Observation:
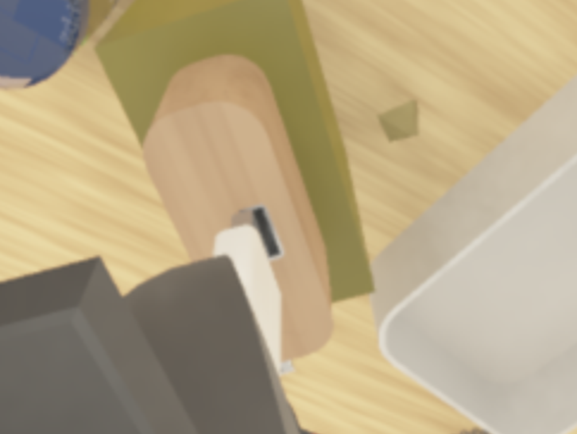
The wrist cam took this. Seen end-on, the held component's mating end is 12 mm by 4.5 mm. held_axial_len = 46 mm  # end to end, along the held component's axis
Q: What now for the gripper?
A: Shift the held component 2 mm right. Then guide it straight in.
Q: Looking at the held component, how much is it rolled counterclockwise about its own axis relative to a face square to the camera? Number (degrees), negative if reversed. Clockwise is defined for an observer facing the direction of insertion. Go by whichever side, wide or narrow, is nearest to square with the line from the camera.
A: 22
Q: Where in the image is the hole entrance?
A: x=261, y=234
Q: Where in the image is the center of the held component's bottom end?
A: x=250, y=235
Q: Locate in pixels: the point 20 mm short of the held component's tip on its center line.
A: x=247, y=289
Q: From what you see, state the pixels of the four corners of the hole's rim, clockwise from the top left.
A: x=240, y=213, x=263, y=206, x=281, y=254, x=259, y=260
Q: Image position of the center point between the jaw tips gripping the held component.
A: x=235, y=342
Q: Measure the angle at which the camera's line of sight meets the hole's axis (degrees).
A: 31°
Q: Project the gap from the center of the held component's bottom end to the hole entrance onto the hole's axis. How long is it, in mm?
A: 1 mm
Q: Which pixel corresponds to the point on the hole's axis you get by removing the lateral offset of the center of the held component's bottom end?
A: x=261, y=236
